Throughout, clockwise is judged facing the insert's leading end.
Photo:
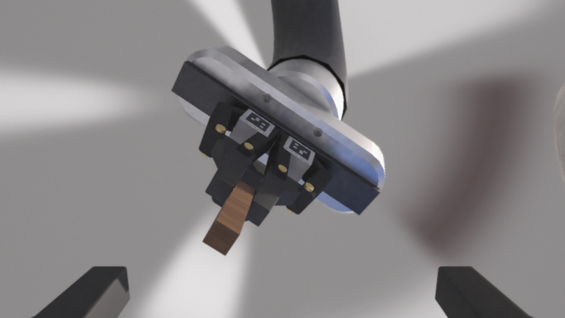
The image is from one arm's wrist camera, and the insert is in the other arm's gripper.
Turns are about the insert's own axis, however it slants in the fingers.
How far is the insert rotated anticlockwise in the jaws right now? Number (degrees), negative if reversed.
0
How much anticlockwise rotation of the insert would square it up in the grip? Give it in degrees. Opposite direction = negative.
0
